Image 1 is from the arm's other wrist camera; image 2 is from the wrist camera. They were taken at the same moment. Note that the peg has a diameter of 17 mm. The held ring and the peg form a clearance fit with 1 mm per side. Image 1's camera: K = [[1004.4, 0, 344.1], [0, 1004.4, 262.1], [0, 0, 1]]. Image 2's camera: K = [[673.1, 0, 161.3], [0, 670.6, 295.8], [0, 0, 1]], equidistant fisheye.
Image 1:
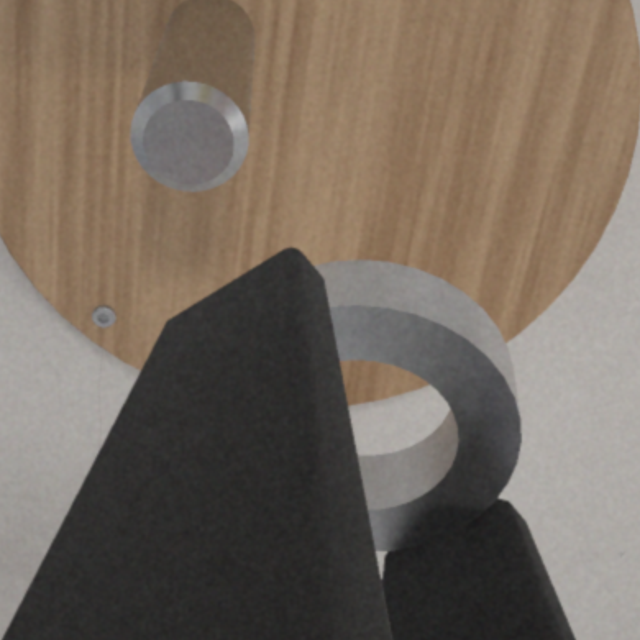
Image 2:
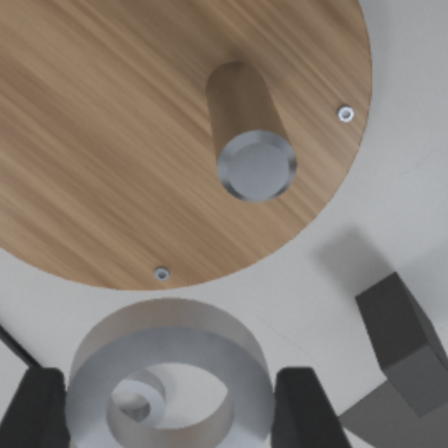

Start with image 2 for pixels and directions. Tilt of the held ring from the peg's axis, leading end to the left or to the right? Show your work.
Leading end at [169, 383]
10 mm back along its center line: [170, 423]
If it were straight, that would be at [169, 429]
The difference has a component of 2.9 px to the right
At about 6.83 px/mm, that's 2.9 / 6.83 = 0.4 mm
Its rear end leans asin(0.4 / 10) = 2° that way, so its leading end points to the left
Answer: left
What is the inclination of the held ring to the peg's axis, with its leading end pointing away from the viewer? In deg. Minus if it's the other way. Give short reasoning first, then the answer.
Leading end at [169, 383]
10 mm back along its center line: [170, 423]
If it were straight, that would be at [169, 429]
The difference has a component of 5.6 px toward the viewer
At about 4.68 px/mm, that's 5.6 / 4.68 = 1.2 mm
Its rear end leans asin(1.2 / 10) = 7° that way, so its leading end points away from the viewer
Answer: 7
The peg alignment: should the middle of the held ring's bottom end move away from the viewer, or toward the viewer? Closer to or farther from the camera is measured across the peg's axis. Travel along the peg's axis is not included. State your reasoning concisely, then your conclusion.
Image 2: leading end at [169, 383], peg at [258, 171]
Image 1: leading end at [363, 386], peg at [188, 143]
Let g be the gap along the axis, d the offset away from image 2's camera, and s the offset to the right in image 2
s ≈ -20.3 mm
In image 2 it looks 28.3 mm out along the axis: 0.44 g + 0.88 d + 0.15 s = 28.3
In image 1 it looks 20.7 mm out along the axis: 0.38 g - 0.78 d - 0.49 s = 20.7
Solving: g = 50.0 mm, d = 10.6 mm
Answer: toward
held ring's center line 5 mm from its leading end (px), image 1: [361, 417]
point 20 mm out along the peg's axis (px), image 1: [176, 201]
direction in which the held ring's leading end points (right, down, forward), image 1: [0.06, -0.52, 0.85]
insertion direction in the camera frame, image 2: [0.01, -0.59, 0.81]
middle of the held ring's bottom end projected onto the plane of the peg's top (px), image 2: [169, 224]
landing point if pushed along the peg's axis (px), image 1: [337, 189]
